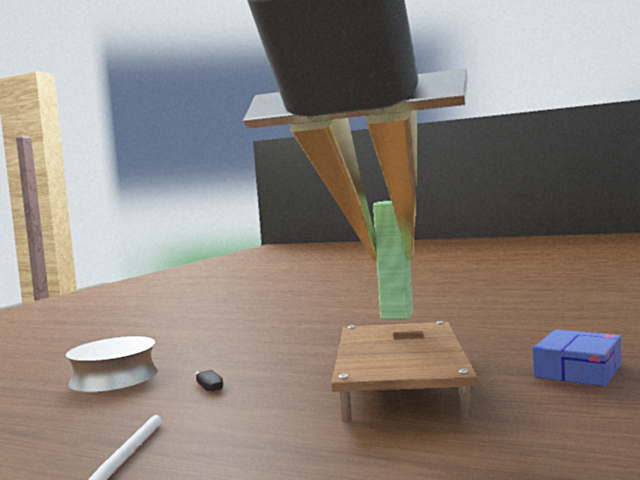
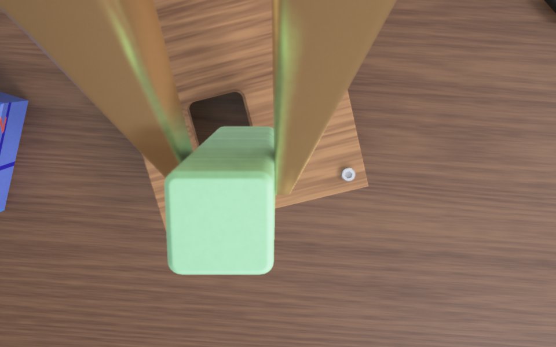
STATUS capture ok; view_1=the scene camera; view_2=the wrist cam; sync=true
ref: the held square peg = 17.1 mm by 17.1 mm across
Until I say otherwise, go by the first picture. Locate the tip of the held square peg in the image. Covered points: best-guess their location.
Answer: (396, 316)

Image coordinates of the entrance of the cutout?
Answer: (409, 335)

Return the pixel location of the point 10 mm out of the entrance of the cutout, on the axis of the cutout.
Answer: (408, 318)

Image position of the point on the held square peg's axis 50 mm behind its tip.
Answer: (391, 234)

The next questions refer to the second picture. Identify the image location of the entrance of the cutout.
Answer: (220, 125)

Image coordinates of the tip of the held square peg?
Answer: (246, 155)

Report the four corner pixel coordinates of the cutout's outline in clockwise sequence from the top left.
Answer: (184, 104), (240, 90), (254, 145), (200, 159)

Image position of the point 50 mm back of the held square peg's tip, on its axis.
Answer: (230, 196)

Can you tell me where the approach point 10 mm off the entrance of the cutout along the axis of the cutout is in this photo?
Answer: (216, 128)

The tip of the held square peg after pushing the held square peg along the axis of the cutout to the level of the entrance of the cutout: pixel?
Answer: (248, 150)

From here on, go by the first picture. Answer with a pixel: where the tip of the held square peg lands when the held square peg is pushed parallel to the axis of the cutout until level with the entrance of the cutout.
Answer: (397, 331)

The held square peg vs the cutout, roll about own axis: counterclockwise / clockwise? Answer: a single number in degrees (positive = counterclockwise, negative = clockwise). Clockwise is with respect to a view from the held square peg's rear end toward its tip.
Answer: -14

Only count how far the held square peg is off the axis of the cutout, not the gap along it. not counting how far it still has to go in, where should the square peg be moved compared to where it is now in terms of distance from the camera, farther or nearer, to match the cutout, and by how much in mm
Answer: nearer, 9.5 mm

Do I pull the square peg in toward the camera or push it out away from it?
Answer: Pull it in toward the camera, 9.5 mm.

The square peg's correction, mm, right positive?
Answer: 6.7 mm

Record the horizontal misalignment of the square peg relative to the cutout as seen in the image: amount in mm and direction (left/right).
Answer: 6.7 mm left

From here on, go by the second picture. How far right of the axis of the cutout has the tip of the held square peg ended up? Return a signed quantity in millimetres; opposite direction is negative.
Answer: 8.5
